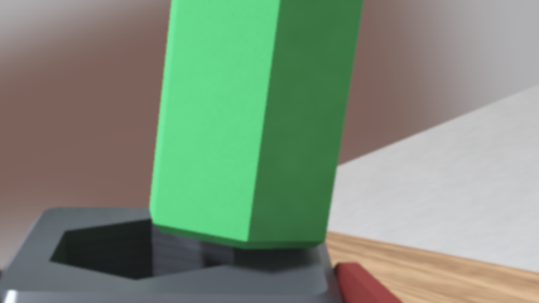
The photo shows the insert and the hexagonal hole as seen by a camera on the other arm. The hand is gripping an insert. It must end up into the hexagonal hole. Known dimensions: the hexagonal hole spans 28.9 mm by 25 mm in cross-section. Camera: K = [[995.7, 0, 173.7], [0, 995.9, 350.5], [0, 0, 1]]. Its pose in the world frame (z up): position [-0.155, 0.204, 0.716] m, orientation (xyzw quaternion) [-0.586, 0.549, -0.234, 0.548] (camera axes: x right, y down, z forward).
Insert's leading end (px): (233, 232)
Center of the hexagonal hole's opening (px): (144, 246)
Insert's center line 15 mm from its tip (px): (247, 123)
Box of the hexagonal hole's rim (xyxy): [50, 219, 233, 278]
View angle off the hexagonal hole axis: 72°
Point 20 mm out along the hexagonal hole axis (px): (142, 103)
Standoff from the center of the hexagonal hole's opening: 2 mm
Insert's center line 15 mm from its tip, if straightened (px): (235, 124)
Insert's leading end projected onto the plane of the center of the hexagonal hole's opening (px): (232, 247)

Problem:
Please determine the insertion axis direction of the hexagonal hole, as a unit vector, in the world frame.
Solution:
[0.00, 0.34, -0.94]

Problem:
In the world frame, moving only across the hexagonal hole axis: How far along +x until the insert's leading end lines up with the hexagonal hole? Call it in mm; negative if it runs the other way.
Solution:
-3

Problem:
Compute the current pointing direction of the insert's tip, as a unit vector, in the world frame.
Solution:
[-0.16, 0.40, -0.90]

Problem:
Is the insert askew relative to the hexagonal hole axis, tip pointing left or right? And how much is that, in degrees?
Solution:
7° left

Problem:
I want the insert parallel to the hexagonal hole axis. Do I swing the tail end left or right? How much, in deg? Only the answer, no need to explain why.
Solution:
7° left

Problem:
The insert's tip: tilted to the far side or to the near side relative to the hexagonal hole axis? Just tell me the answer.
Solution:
Near side

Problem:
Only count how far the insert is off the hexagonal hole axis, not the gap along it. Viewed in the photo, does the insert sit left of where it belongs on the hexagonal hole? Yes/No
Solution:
No

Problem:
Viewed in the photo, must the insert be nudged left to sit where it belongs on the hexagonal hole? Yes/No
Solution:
Yes

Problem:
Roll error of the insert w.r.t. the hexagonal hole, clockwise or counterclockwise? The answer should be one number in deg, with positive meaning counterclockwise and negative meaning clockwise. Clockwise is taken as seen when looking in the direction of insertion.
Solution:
6

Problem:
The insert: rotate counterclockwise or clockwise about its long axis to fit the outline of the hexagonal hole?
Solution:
Clockwise
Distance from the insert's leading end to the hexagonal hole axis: 12 mm
